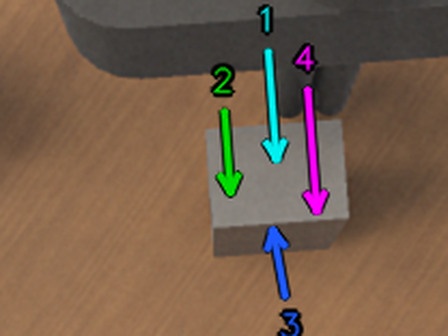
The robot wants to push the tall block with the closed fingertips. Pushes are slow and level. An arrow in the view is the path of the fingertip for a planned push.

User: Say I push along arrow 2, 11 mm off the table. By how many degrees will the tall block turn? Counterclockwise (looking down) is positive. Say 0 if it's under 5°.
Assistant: 25
